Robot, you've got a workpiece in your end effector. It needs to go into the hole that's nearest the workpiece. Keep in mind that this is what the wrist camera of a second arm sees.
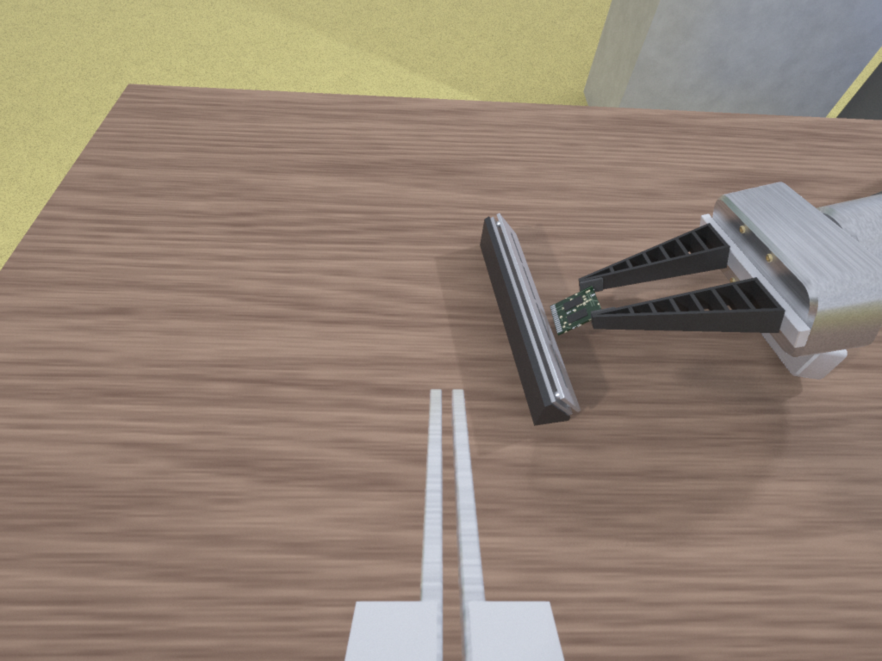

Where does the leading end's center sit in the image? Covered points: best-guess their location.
(553, 320)
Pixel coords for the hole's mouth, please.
(543, 321)
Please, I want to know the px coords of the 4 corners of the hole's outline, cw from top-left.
(535, 301), (537, 304), (550, 341), (548, 339)
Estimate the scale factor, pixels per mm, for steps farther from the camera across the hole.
0.3
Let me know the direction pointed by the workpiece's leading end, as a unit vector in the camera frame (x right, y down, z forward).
[-0.82, 0.43, 0.38]
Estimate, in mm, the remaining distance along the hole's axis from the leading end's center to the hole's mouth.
6.3 mm
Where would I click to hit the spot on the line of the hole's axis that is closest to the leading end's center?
(550, 317)
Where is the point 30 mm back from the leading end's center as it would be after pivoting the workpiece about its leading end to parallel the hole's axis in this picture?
(592, 302)
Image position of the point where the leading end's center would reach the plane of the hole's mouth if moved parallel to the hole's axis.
(546, 324)
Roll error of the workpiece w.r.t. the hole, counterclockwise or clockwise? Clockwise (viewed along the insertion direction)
clockwise
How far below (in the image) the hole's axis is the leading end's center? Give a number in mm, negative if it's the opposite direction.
2.8
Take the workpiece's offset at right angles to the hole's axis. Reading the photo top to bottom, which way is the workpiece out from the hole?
Toward the bottom
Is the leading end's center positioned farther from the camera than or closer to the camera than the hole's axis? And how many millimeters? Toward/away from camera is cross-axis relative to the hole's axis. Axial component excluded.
Unclear from this view: somewhere between 2.0 mm farther and 18.0 mm farther. A closer look or another angle would help.
